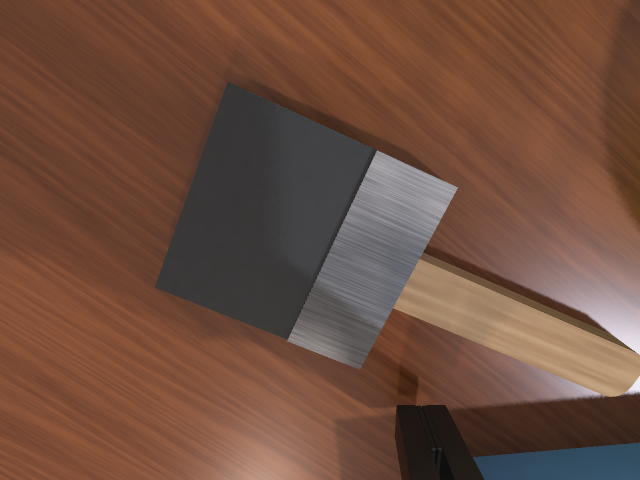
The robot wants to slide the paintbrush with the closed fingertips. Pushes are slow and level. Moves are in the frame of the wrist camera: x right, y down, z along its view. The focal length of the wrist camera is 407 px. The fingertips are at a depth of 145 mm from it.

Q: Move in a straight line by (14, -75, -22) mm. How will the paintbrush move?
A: It slides, and turns counterclockwise by about 35° (seen from above).

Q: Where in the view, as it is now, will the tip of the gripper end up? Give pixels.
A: (483, 206)

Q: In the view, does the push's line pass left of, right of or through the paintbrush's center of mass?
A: Right of it
